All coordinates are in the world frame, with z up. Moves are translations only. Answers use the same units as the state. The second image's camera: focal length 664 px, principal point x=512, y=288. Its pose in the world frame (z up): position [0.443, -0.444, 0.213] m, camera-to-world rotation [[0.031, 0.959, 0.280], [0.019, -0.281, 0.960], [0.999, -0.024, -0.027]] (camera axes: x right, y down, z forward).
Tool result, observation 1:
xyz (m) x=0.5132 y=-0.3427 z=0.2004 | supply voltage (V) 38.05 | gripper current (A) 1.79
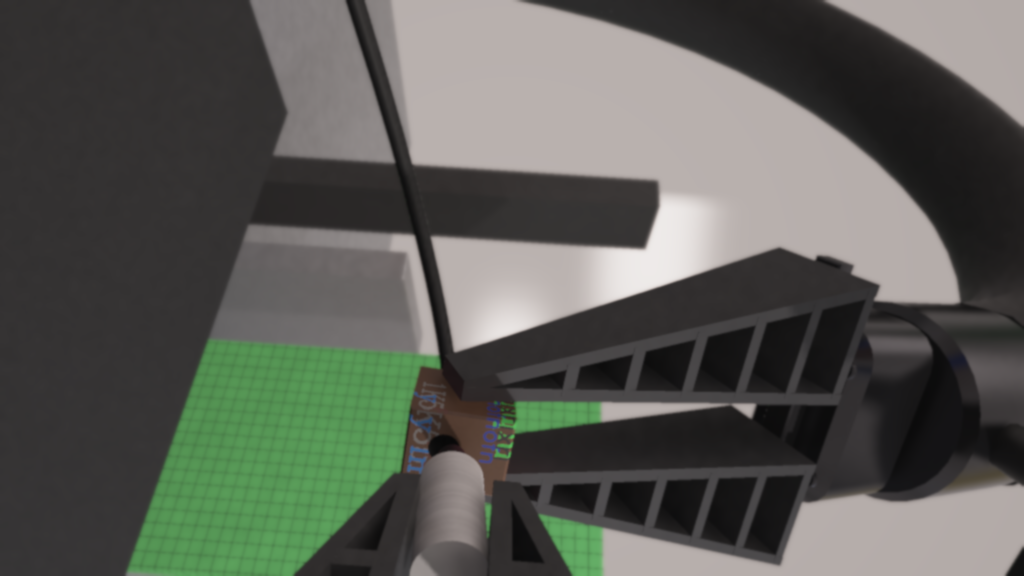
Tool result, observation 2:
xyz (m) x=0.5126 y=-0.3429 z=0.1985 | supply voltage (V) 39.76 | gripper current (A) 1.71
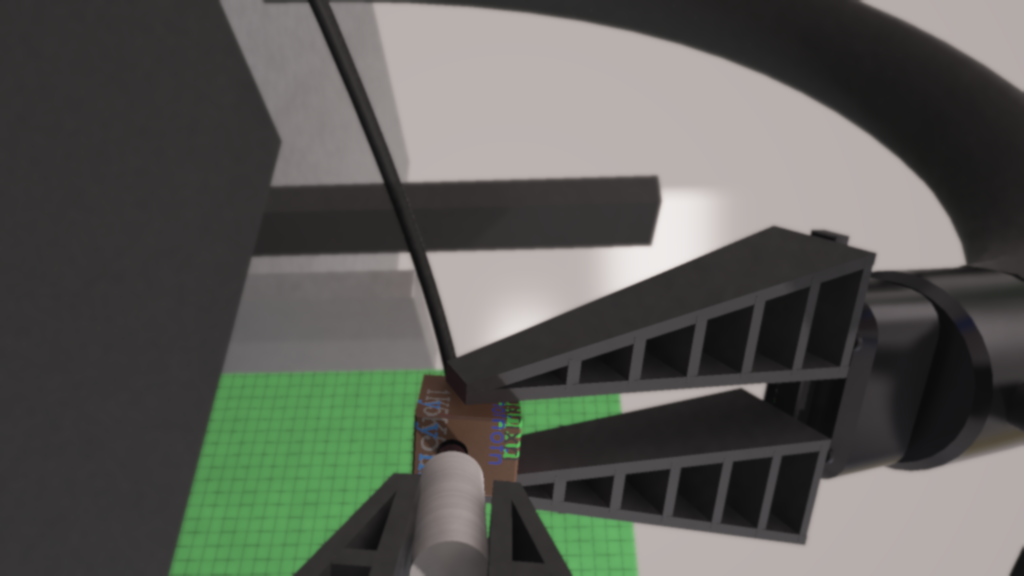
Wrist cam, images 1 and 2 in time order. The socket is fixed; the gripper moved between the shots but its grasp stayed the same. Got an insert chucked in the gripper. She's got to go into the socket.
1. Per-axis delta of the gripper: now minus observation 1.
x=-0.0006 y=-0.0002 z=-0.0019
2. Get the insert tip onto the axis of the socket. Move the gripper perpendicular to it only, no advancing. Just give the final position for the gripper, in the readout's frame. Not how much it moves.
x=0.5126 y=-0.3429 z=0.1986
